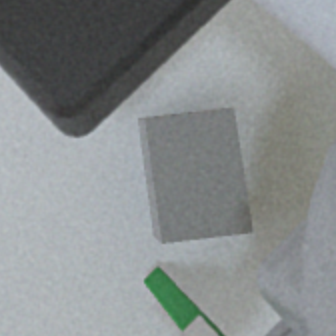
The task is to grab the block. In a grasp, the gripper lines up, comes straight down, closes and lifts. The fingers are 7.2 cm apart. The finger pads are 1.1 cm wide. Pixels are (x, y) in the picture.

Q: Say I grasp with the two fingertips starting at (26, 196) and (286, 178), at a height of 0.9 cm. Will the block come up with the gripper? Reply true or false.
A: true
